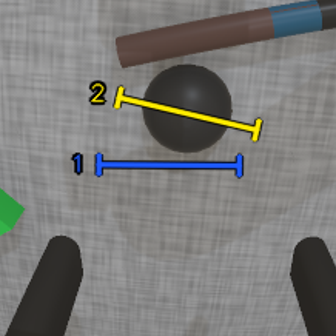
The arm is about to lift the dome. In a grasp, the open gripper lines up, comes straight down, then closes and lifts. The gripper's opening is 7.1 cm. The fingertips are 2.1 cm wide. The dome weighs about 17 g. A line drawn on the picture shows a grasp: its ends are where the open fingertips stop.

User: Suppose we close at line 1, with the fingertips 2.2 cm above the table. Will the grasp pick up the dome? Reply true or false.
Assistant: false
